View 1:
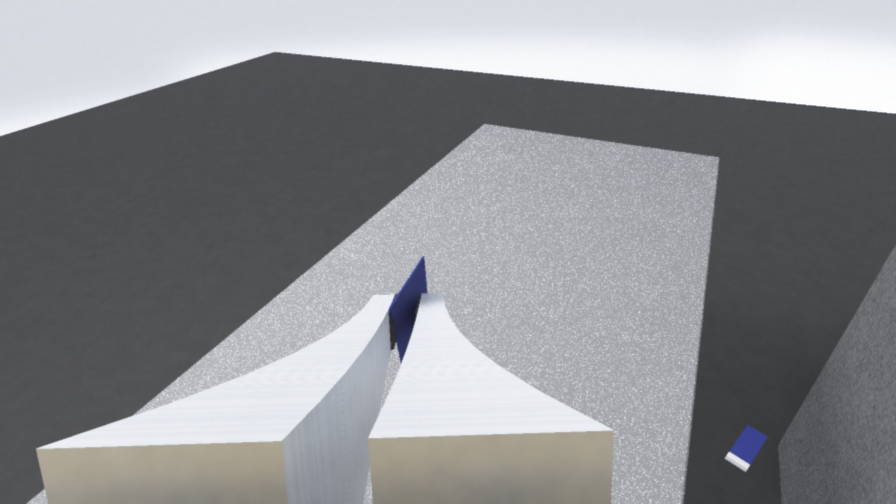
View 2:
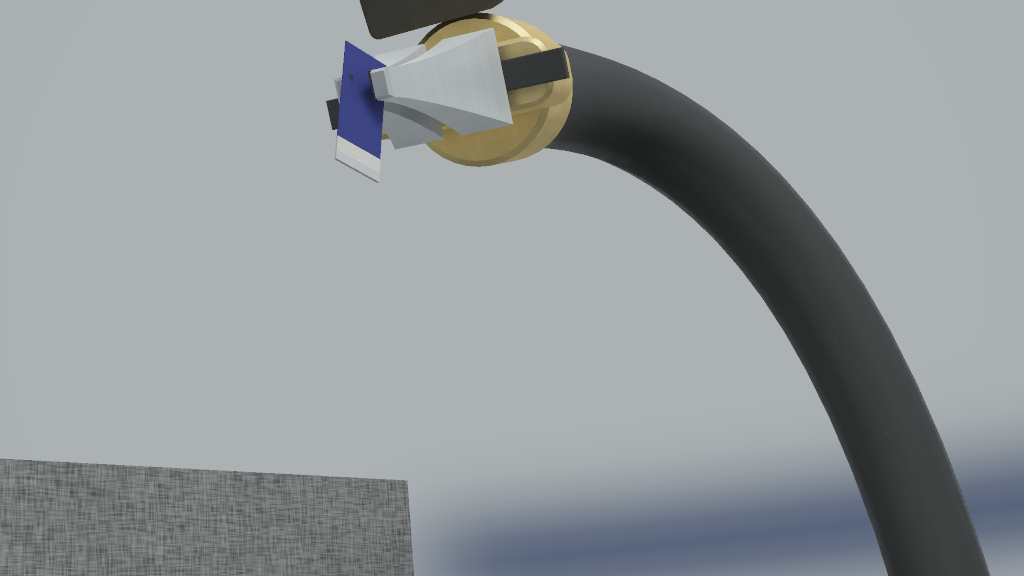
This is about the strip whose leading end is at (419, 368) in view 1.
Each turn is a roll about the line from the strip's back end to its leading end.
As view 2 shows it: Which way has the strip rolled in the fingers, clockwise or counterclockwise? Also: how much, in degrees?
28° counterclockwise

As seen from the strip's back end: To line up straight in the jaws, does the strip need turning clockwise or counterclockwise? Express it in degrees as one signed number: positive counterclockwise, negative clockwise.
+28

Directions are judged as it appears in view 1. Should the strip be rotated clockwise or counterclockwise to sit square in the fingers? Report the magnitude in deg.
28° counterclockwise

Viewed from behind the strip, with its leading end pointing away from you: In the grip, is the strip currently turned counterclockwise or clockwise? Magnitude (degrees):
28° clockwise

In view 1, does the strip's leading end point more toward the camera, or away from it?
Away
